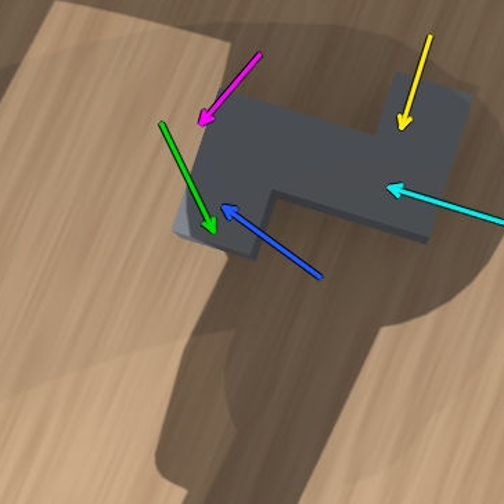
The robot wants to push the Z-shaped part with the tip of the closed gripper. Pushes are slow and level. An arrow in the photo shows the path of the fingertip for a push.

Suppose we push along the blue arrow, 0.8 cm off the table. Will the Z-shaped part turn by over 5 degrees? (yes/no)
yes
